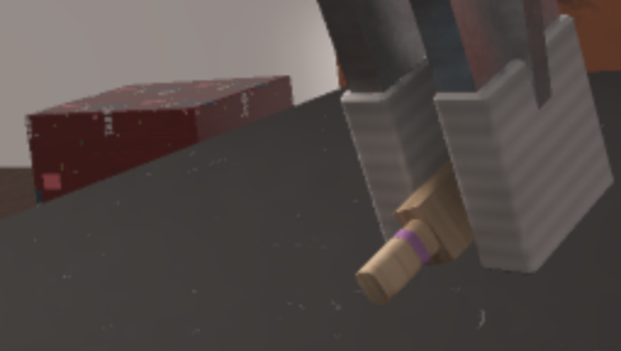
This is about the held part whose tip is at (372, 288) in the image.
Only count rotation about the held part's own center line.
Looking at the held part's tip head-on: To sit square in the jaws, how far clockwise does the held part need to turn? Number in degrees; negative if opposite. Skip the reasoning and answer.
20
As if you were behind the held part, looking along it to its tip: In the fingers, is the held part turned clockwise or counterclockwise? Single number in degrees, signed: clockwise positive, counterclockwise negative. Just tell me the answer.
20
